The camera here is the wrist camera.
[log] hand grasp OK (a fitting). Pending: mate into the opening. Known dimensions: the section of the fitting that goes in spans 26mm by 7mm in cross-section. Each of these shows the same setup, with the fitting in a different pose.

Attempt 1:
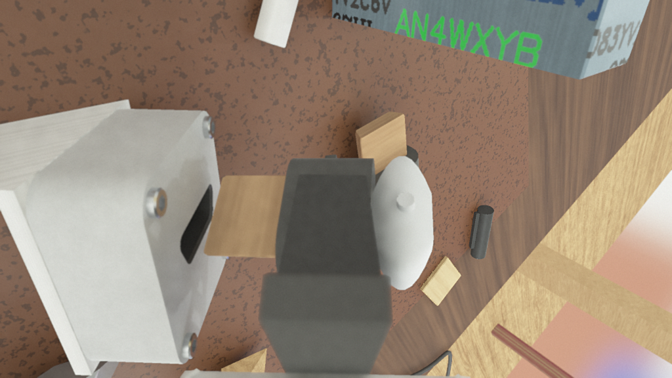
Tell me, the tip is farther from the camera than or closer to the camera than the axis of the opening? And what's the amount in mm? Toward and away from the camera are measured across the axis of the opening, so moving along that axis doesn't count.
2.7 mm farther
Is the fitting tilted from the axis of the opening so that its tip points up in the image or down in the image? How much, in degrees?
1° down
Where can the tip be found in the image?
[217, 218]

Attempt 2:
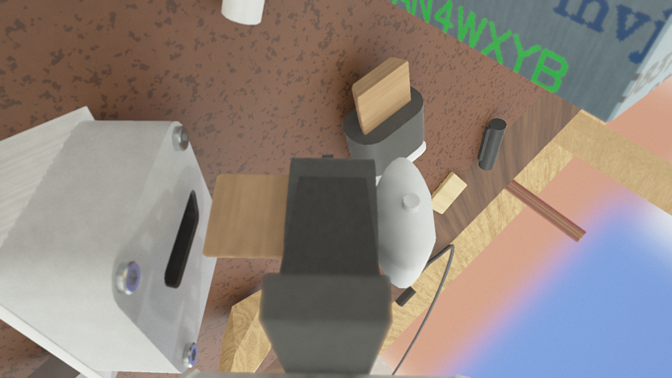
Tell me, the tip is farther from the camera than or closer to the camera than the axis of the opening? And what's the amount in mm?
1.5 mm farther
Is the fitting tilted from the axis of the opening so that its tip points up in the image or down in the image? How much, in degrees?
0°
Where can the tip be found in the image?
[212, 217]
